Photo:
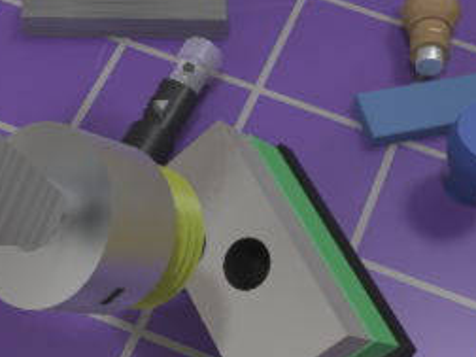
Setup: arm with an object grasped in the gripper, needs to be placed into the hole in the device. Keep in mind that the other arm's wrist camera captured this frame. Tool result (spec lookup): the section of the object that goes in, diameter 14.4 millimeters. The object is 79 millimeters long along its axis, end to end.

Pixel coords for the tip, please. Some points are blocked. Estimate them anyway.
x=182, y=244

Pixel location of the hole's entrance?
x=246, y=263

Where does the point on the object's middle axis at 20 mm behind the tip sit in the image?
x=134, y=235

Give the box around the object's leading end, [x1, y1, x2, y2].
[159, 217, 205, 272]

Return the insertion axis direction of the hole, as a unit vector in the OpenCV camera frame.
[0.53, 0.12, 0.84]

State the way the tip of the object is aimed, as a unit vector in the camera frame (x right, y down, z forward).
[0.53, 0.07, 0.84]

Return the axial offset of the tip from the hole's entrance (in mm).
43.3

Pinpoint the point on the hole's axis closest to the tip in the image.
x=162, y=238

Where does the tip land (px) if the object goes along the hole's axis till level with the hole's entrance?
x=264, y=269

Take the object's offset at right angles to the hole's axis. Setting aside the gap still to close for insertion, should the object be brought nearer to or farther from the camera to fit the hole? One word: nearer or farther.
farther

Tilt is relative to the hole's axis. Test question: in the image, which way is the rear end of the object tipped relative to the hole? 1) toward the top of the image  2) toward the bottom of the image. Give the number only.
2

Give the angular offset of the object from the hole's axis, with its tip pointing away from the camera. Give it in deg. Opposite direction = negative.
+1

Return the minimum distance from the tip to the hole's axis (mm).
6.3
